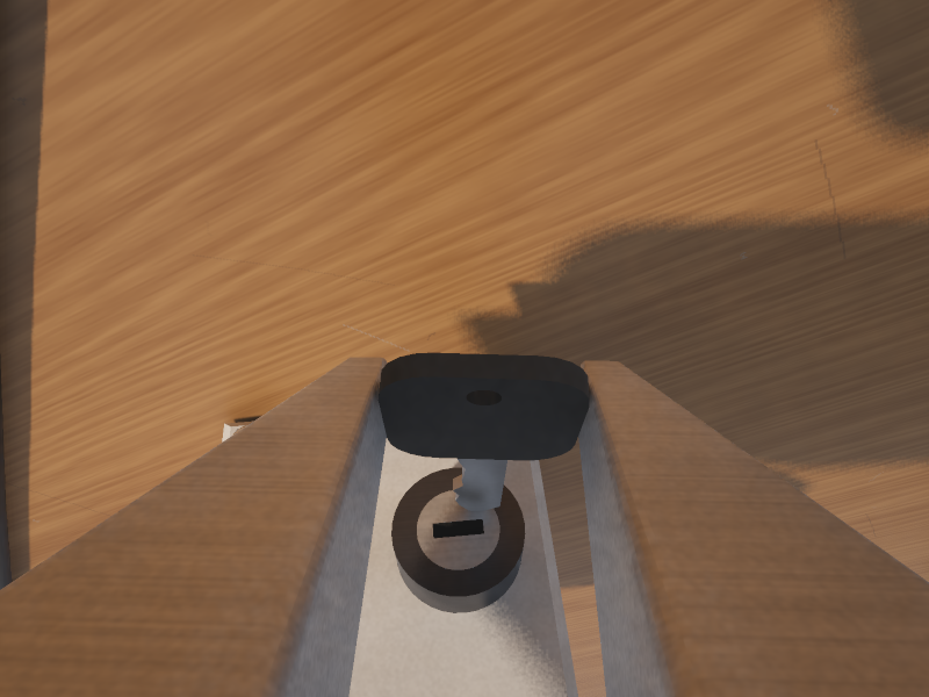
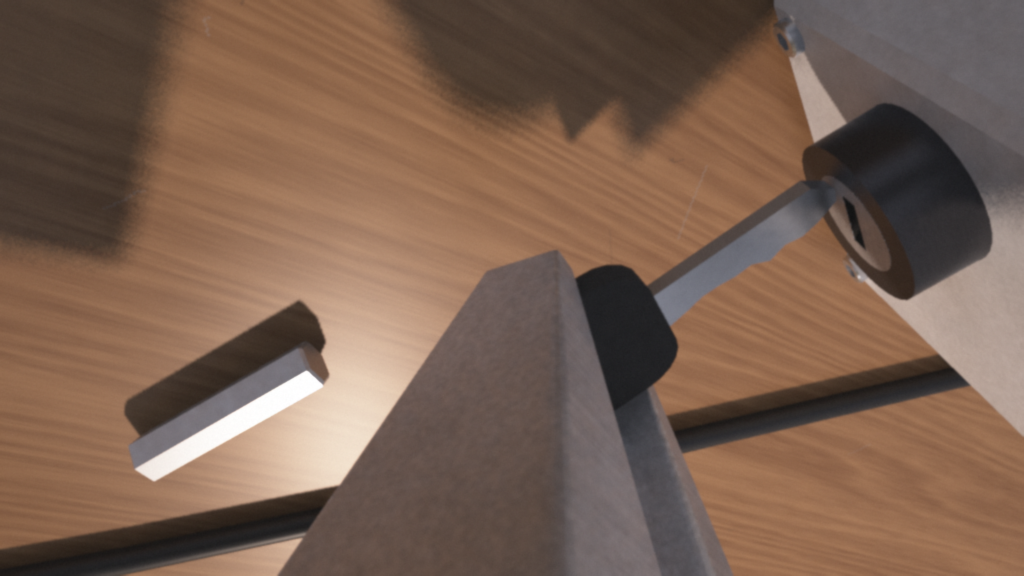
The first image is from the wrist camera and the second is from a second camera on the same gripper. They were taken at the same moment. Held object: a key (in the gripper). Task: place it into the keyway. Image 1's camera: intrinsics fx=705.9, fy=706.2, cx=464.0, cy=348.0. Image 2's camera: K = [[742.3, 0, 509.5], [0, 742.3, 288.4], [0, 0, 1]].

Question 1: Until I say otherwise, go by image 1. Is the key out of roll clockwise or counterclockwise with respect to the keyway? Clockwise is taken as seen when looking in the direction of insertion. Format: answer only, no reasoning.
Clockwise
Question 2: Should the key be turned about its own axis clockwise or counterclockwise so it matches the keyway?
Counterclockwise
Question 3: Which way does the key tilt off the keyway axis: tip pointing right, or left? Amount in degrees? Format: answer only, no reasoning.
1° left
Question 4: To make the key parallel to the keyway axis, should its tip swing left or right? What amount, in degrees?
1° right
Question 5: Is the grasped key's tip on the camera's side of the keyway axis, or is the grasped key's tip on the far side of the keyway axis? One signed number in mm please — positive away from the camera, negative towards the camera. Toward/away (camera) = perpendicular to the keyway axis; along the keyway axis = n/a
4
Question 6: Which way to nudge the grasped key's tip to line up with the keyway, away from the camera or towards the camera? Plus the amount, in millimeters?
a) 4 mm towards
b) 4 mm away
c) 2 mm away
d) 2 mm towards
a
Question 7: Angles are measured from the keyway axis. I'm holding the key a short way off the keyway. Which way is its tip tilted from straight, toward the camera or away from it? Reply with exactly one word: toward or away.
away
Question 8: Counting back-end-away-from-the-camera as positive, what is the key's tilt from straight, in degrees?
-6 degrees
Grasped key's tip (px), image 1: (476, 505)
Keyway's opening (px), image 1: (458, 528)
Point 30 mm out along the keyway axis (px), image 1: (455, 444)
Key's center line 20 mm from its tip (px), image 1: (479, 463)
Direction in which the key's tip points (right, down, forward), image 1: [-0.01, 0.49, 0.87]
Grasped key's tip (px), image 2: (830, 190)
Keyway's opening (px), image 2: (854, 223)
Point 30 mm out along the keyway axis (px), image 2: (641, 347)
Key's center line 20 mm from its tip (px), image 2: (694, 283)
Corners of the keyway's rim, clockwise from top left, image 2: (842, 194), (854, 205), (866, 251), (854, 239)
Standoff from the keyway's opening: 0 mm
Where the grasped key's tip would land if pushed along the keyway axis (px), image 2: (832, 189)
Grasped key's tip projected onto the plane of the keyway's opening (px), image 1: (476, 506)
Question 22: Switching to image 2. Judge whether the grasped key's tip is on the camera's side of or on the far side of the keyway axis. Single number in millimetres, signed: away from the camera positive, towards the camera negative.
0
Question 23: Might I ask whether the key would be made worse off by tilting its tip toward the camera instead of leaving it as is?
No
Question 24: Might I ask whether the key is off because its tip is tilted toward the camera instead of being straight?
No
